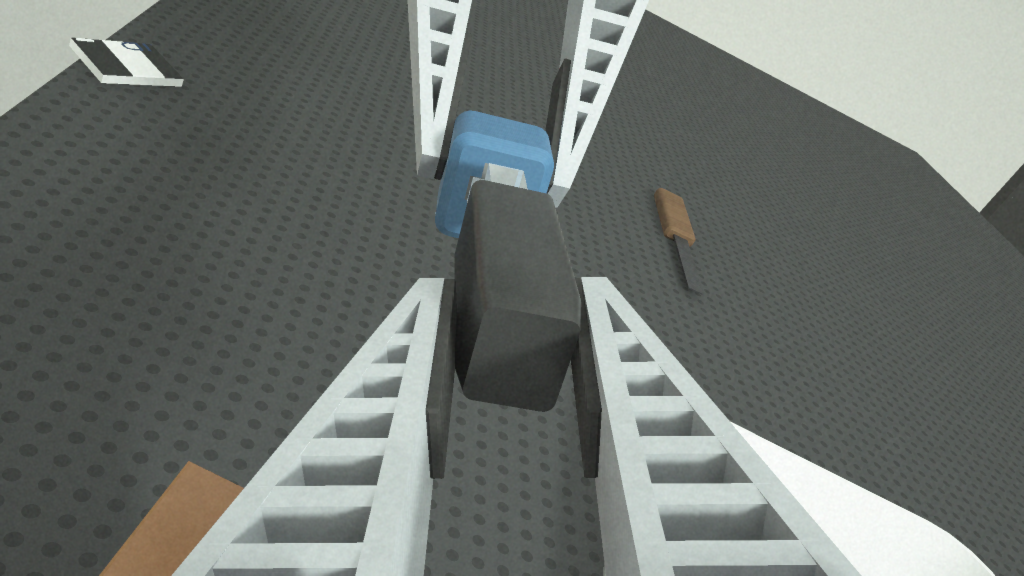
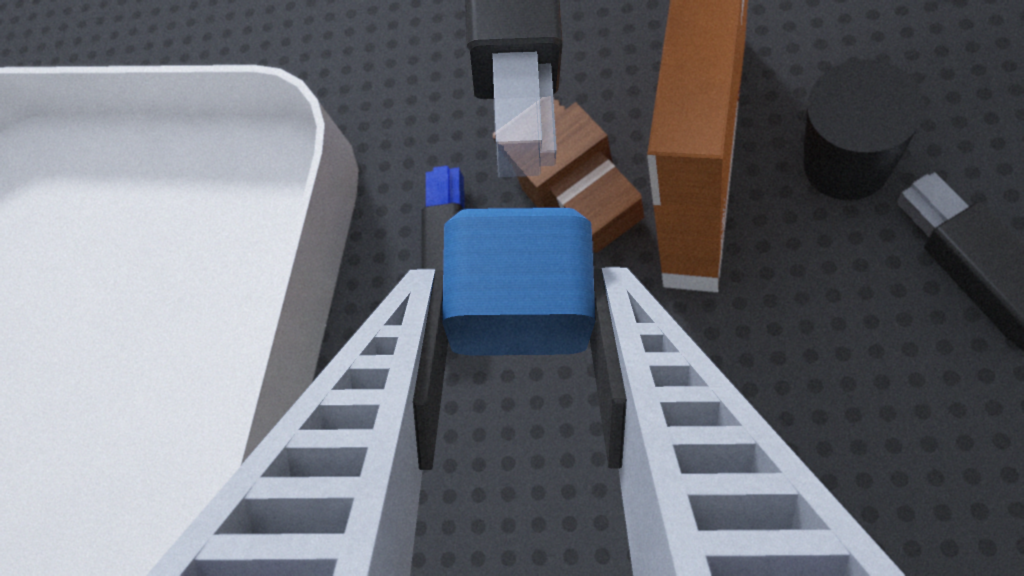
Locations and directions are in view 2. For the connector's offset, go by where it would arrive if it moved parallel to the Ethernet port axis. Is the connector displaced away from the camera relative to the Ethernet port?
No

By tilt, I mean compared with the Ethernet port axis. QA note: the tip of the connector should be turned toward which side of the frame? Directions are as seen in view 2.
Left

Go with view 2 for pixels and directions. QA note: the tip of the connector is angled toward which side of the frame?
Right

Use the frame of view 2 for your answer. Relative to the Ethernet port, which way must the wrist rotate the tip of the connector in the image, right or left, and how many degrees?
Left, 2 degrees
